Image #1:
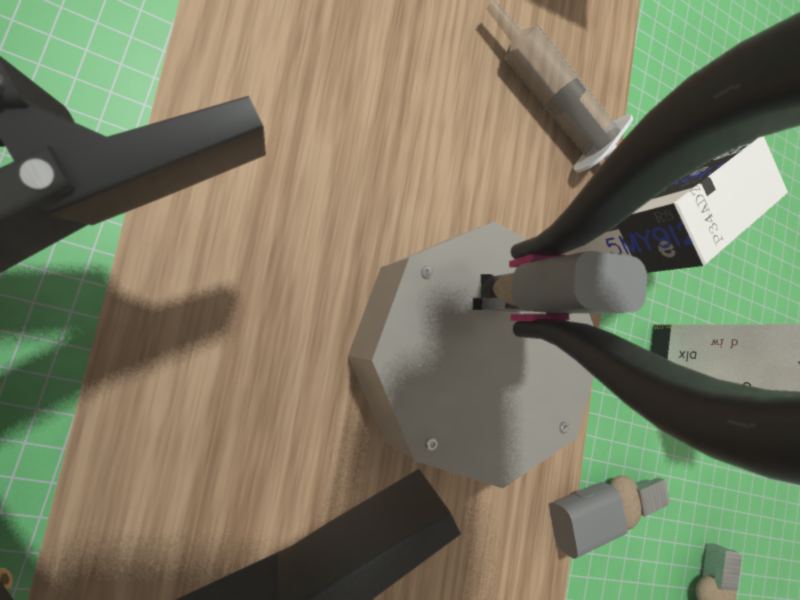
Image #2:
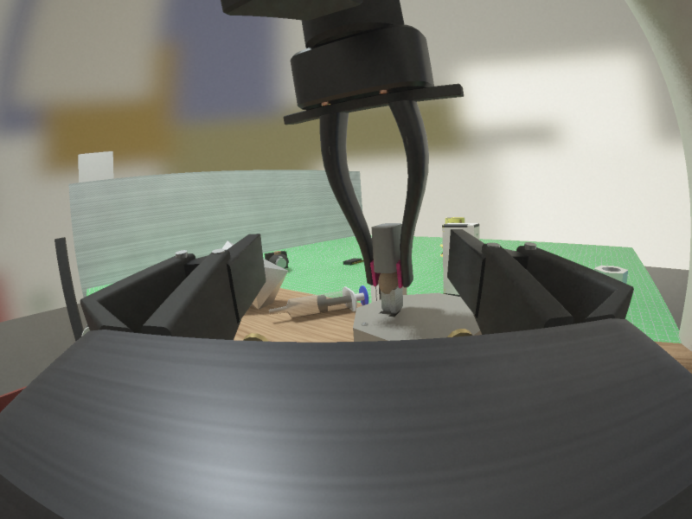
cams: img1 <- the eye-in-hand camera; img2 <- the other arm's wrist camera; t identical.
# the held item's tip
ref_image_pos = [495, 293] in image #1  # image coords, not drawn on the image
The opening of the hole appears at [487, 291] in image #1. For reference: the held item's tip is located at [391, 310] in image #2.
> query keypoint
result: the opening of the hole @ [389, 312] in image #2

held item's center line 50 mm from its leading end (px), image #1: [592, 284]
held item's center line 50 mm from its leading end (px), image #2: [387, 236]
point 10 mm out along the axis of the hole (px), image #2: [388, 298]
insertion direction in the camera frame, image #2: [0.07, 0.98, 0.17]
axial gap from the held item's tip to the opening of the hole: 0 mm
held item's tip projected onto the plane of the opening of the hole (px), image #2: [391, 311]
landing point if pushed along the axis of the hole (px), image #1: [494, 293]
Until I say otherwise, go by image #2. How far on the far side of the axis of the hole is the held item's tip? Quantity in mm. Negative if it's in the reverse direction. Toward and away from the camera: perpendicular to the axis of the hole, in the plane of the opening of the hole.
2
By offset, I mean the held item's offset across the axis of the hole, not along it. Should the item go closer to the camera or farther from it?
Closer
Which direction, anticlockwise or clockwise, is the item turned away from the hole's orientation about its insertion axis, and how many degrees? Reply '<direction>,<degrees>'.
clockwise,5
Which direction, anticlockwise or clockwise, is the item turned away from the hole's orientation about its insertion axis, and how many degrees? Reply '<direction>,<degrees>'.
clockwise,5
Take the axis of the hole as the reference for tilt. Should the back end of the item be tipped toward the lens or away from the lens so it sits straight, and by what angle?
Away from the lens, 3°
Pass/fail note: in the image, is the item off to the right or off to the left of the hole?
Off to the right
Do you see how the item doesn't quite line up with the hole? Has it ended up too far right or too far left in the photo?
It's ended up too far right.
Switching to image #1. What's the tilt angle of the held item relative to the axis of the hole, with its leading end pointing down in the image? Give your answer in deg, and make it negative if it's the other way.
0
